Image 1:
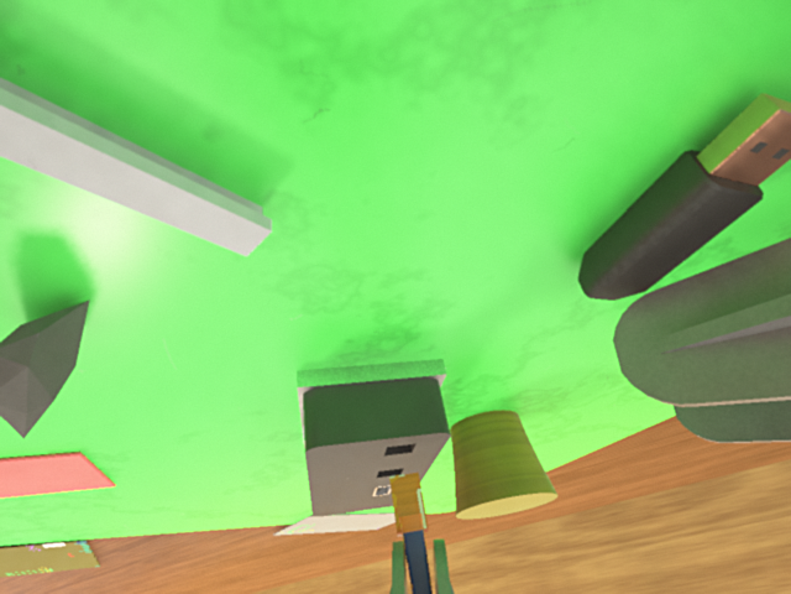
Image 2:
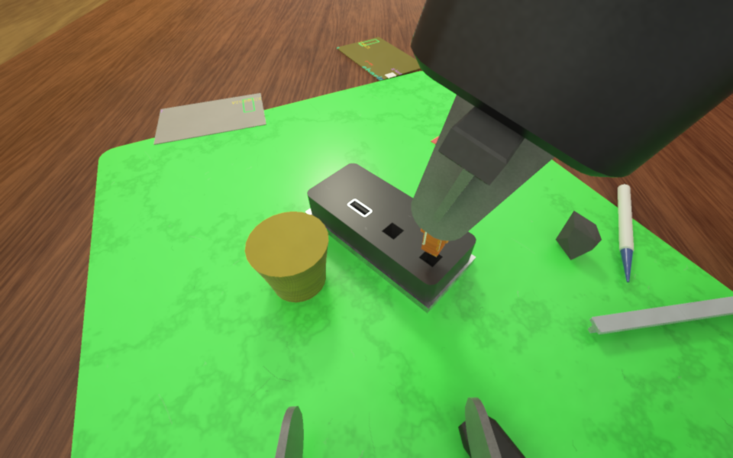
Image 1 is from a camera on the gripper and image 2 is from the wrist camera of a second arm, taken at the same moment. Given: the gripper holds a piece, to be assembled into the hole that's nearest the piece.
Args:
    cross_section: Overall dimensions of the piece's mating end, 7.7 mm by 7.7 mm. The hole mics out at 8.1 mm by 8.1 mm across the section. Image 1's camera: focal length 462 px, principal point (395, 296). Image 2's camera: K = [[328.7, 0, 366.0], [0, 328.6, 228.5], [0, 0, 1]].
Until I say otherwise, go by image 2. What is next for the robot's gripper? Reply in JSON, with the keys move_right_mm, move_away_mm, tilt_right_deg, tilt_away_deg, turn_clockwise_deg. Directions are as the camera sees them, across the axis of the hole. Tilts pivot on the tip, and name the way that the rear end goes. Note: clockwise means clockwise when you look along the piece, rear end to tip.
{"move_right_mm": 0.0, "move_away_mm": 0.0, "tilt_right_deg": 0, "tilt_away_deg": 0, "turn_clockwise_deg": 9}

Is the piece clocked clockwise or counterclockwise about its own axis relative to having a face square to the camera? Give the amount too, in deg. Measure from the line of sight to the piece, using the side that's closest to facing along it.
clockwise, 18°
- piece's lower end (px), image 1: (404, 477)
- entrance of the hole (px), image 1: (399, 449)
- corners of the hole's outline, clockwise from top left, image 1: (386, 446), (416, 443), (412, 452), (383, 456)
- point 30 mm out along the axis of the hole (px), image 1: (419, 576)
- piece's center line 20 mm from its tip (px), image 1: (417, 563)
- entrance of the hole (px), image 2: (430, 257)
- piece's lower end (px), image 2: (432, 247)
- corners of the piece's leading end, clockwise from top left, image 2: (429, 238), (444, 245), (436, 257), (421, 249)
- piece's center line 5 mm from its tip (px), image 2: (434, 240)
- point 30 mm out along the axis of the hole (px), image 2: (440, 213)
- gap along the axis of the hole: 7.4 mm
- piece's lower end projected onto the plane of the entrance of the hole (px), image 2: (430, 257)
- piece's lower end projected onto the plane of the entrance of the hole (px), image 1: (399, 450)
